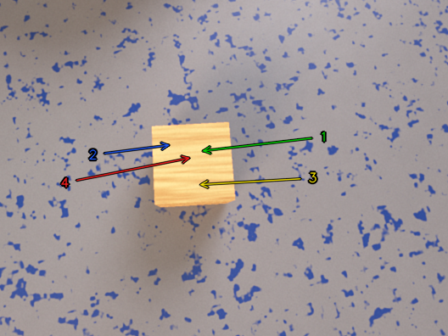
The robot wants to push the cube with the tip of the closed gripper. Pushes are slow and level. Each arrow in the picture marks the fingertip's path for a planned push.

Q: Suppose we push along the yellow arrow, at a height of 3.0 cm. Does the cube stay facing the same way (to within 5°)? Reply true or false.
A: false
